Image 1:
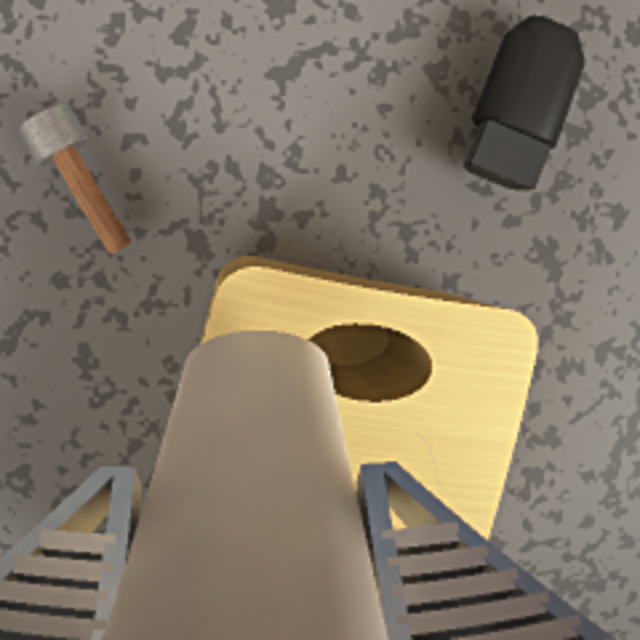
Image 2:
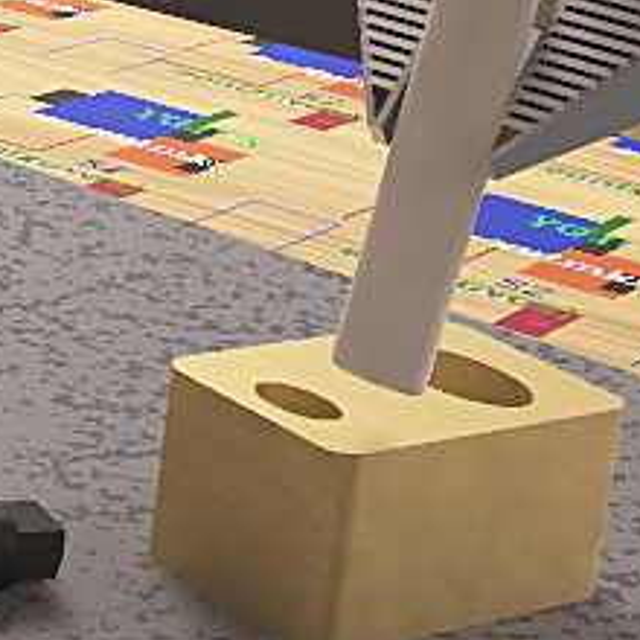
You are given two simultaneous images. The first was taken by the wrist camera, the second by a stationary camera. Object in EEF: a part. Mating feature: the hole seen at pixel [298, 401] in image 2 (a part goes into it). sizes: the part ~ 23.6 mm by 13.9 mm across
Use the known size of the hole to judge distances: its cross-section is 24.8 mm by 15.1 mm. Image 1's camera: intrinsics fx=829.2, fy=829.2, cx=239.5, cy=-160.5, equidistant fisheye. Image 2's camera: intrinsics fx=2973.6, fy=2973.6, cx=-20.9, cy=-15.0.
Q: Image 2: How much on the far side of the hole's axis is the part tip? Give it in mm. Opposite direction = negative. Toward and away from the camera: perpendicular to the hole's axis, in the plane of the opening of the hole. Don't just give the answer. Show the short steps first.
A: Image 2: leading end at (375, 379), hole at (298, 401)
Image 1: leading end at (256, 365), hole at (367, 363)
Let g be the gap along the axis, d the offset away from image 2's camera, and s the offset to the right in image 2
s ≈ 16.1 mm
In image 2 it looks 7.2 mm out along the axis: 0.94 g + 0.33 d = 7.2
In image 1 it looks -12.3 mm out along the axis: 0.24 g + 0.95 d - 0.18 s = -12.3
Solving: g = 12.2 mm, d = -13.0 mm
=> -13.0
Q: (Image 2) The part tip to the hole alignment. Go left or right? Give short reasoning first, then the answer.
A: Leading end at (375, 379), hole at (298, 401)
Gap along the axis ≈ 12.2 mm
Pushed straight in, it lands at (368, 432)
Its miss has a component of 73.9 px right
Scale that way ≈ 4.59 px/mm
Offset = 73.9 / 4.59 = 16.1 mm
=> Left
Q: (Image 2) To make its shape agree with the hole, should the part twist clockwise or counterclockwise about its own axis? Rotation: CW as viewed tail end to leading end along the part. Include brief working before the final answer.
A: Across its leading end, its midline runs from (336, 362) to (416, 395)
Matched to the hole, that would run from (343, 362) to (408, 395)
So it's rolled about 15° counterclockwise
=> Clockwise
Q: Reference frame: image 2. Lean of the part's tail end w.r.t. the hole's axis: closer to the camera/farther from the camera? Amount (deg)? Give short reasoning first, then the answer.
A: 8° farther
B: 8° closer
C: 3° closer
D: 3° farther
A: If it were straight, the part would be seen about 71° from end-on
It's seen about 79° from end-on
Its tail end leans 79 - 71 = 8° farther from the camera, so its leading end points closer to the camera
=> A
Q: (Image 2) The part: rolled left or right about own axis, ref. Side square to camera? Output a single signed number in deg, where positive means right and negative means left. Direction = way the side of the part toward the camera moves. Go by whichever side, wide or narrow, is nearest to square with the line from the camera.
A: -28
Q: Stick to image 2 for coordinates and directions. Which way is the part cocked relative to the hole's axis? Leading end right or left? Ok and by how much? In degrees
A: 8° left
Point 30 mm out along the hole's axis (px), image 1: (400, 394)
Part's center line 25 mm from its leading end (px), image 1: (254, 424)
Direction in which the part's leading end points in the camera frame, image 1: [0.03, 0.27, 0.96]
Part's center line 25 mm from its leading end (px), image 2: (407, 269)
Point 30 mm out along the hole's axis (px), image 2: (315, 272)
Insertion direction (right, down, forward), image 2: [-0.11, 0.97, 0.21]
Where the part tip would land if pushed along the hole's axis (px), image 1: (254, 354)
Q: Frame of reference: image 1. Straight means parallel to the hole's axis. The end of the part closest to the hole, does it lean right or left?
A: It leans right.
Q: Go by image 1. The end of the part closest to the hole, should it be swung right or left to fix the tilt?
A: It should be swung left.
